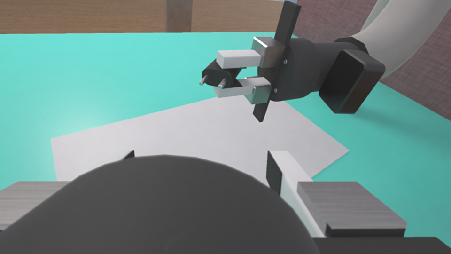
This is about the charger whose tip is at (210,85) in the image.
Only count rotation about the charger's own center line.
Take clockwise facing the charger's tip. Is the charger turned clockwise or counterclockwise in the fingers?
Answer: Counterclockwise

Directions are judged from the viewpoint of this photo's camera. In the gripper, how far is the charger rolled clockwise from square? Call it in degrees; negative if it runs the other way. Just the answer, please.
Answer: -8
